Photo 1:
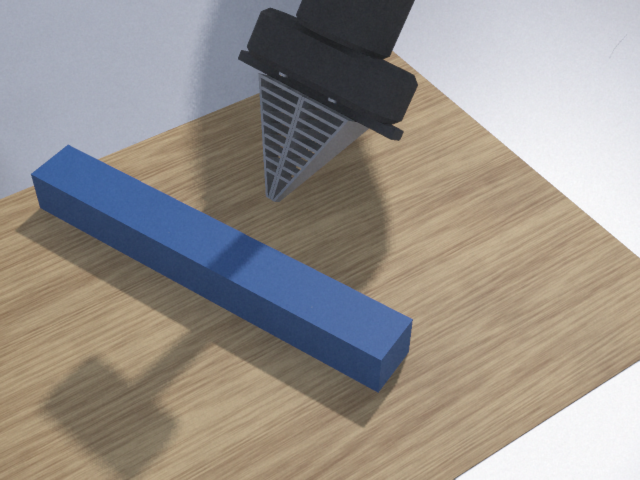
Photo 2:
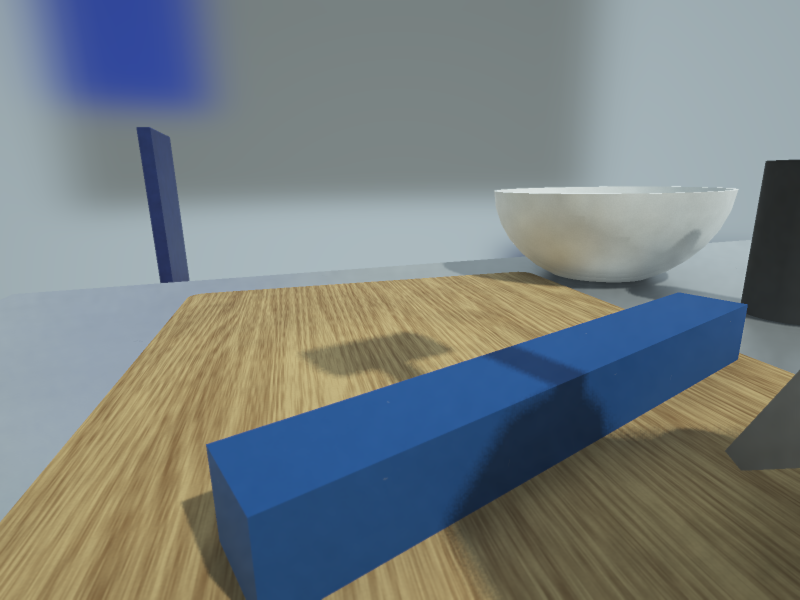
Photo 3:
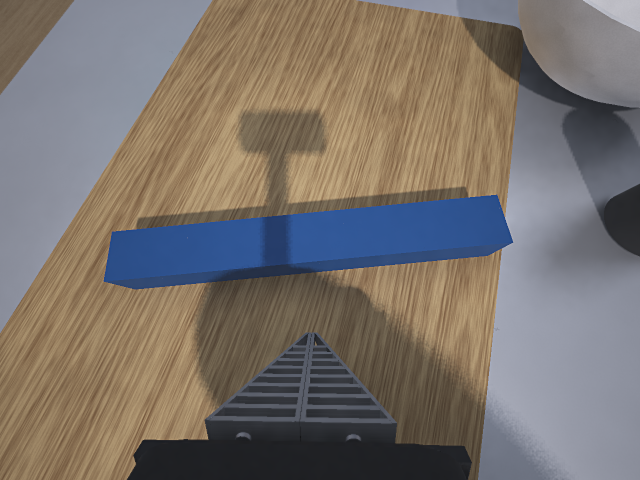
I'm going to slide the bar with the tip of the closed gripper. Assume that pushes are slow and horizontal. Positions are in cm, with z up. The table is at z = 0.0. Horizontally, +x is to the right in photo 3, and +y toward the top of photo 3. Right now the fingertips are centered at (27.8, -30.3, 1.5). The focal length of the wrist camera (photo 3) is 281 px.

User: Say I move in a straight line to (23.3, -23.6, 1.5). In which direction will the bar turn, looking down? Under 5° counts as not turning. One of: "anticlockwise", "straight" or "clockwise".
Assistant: clockwise

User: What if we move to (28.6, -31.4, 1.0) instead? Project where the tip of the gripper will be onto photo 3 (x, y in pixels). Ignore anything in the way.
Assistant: (327, 357)

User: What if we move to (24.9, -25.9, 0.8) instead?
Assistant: (267, 263)

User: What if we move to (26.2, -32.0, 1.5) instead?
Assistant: (282, 370)

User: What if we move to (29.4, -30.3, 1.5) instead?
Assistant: (341, 336)

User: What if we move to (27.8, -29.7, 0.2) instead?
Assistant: (313, 325)
